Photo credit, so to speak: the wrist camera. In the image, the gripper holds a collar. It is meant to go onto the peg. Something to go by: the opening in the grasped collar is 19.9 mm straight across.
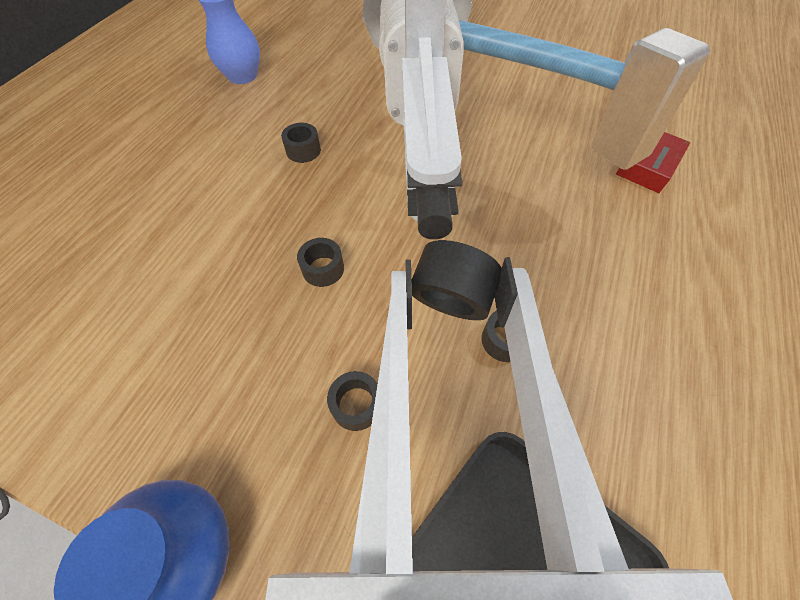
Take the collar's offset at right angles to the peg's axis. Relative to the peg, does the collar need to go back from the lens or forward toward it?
Forward toward the lens, 3 mm.
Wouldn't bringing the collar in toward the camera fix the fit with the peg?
Yes
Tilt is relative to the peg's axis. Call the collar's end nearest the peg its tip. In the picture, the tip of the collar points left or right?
right
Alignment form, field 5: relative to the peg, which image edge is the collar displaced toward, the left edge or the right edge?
Right edge
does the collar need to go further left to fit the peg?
yes
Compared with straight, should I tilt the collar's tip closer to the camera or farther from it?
Farther from the camera.
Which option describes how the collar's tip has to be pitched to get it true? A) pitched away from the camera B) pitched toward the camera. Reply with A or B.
A
